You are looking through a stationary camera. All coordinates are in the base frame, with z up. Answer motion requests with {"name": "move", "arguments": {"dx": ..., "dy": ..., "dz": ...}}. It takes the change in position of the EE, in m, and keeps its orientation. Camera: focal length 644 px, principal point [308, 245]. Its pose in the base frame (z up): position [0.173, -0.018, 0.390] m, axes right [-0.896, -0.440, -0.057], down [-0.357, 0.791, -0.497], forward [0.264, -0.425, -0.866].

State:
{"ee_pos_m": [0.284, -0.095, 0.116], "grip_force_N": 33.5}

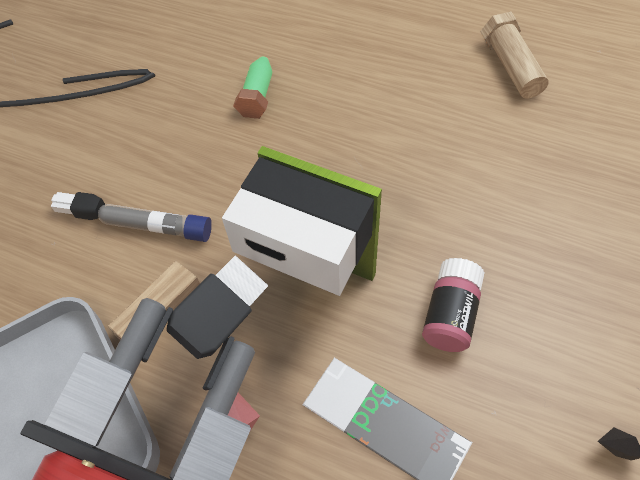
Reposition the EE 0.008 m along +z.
{"name": "move", "arguments": {"dx": 0.000, "dy": 0.000, "dz": 0.008}}
